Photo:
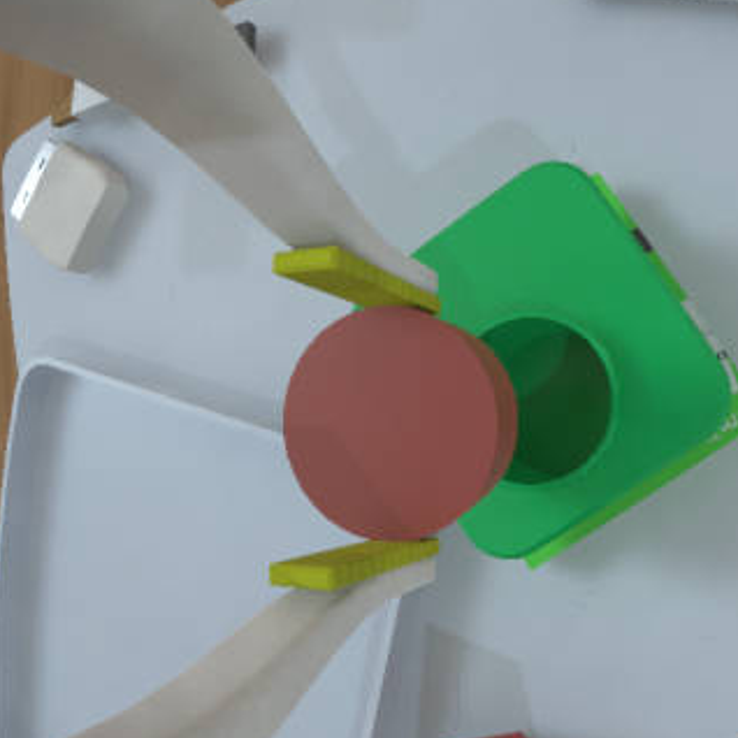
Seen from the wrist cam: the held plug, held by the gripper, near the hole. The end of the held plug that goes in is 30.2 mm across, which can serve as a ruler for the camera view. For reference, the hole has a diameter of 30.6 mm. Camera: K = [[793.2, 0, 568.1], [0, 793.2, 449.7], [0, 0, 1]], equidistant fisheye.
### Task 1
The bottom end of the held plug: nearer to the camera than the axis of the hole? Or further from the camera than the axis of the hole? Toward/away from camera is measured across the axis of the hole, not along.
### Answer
further

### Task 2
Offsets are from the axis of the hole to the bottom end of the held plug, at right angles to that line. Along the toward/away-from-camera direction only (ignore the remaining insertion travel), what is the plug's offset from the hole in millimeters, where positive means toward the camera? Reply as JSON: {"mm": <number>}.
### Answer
{"mm": -9.1}

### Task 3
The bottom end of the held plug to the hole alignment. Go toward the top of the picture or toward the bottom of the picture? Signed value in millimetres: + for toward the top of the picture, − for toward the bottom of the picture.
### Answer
3.6

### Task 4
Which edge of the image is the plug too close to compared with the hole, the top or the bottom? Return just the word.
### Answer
bottom

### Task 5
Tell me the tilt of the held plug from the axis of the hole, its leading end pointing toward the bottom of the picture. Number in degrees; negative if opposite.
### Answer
-3

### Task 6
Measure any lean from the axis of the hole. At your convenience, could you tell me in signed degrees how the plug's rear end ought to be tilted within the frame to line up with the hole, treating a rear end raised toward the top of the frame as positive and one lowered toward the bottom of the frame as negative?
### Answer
+3°
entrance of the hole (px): (528, 400)
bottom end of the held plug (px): (451, 416)
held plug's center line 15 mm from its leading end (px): (417, 420)
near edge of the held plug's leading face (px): (518, 421)
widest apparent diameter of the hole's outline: 168 px
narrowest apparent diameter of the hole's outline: 162 px
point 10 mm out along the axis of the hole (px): (513, 398)
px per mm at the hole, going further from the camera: 5.3

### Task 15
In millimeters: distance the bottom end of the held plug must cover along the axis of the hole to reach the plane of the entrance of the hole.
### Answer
Hard to tell from nearly end-on: about 10 to 26 mm. A look from the side would settle it.
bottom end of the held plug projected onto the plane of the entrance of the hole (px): (479, 417)
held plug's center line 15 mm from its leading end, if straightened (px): (417, 415)
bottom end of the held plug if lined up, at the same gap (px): (505, 397)
